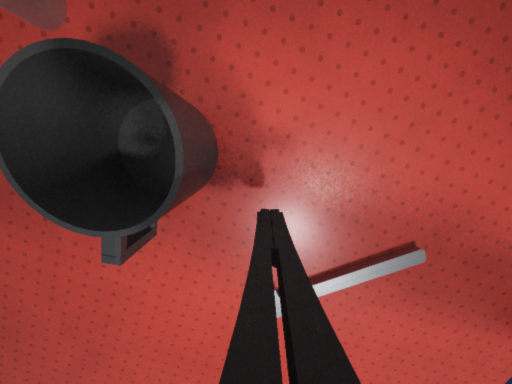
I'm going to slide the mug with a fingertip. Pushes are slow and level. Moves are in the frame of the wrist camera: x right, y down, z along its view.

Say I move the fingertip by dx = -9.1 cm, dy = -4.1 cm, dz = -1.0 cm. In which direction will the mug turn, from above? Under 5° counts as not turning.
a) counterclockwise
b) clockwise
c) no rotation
c

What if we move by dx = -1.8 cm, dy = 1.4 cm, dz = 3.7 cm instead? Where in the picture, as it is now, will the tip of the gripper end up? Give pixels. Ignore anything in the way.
(246, 226)

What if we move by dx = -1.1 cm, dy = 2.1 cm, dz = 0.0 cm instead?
(254, 248)

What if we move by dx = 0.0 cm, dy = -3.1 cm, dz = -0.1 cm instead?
(269, 172)
